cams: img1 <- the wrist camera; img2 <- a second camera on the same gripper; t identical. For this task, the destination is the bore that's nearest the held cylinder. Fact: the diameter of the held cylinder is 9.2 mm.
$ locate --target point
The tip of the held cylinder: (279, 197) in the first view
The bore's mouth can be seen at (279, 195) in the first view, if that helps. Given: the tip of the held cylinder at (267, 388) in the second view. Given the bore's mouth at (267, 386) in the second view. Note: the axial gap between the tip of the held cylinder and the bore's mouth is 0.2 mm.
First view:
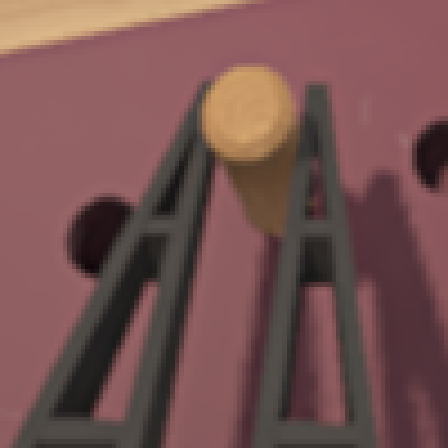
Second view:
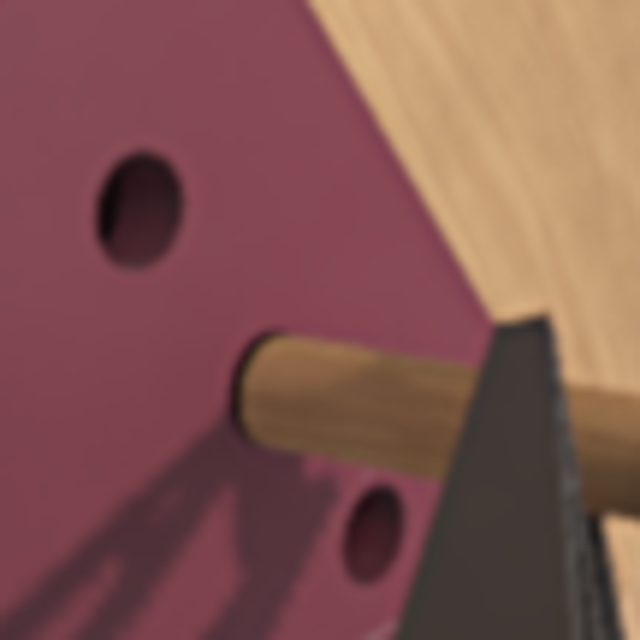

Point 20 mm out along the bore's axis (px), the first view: (265, 158)
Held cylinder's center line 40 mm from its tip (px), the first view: (248, 112)
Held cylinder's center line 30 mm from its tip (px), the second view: (562, 443)
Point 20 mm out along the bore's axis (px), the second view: (455, 421)
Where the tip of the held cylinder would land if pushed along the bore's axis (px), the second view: (266, 388)
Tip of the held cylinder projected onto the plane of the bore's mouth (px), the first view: (279, 197)

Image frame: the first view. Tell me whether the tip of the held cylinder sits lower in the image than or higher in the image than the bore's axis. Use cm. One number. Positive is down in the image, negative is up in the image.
0.02

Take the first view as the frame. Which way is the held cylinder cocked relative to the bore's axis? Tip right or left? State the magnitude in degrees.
0 deg
